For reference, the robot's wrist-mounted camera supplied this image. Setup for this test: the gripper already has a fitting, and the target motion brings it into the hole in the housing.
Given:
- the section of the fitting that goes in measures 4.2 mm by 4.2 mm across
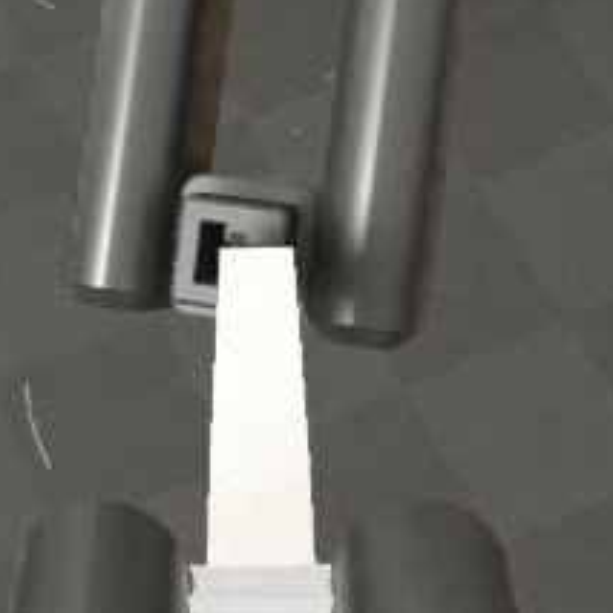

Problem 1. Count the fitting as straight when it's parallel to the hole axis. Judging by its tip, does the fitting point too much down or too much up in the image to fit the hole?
up
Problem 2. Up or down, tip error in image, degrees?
Up 22°
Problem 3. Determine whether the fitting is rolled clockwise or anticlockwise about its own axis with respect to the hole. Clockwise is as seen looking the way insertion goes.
Anticlockwise
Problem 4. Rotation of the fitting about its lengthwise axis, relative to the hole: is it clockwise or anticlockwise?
Anticlockwise
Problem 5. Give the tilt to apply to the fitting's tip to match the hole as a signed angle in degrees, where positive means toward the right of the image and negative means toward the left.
+9°
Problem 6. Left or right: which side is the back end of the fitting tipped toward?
Right
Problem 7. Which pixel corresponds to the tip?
[256, 255]
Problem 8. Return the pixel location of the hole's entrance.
[227, 255]
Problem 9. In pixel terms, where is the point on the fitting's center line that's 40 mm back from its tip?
[260, 555]
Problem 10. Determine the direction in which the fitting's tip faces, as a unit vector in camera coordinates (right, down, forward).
[0.03, -0.30, 0.95]
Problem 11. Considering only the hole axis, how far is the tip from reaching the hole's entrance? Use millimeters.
Can't tell exactly from nearly end-on: roughly 0 to 13 mm. A side view would help.
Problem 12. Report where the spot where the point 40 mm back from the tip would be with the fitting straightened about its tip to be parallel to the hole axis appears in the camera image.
[142, 295]
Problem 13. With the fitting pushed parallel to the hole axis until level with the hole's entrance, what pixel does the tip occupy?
[263, 253]
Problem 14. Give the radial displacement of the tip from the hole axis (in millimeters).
2.8 mm
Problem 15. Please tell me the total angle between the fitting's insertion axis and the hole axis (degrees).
24°
